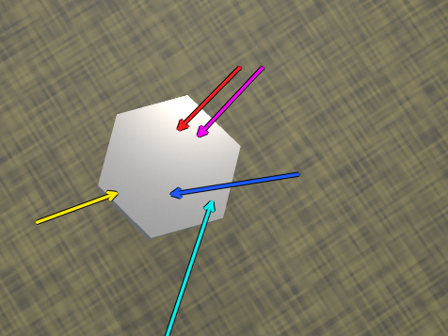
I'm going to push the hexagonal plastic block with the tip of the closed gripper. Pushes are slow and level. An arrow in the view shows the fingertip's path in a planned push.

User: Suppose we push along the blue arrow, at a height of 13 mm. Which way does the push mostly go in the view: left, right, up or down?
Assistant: left

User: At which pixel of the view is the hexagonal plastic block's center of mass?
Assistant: [166, 171]

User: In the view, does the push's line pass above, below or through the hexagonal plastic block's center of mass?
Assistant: Below it

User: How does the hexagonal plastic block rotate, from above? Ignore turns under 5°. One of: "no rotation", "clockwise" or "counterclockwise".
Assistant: clockwise
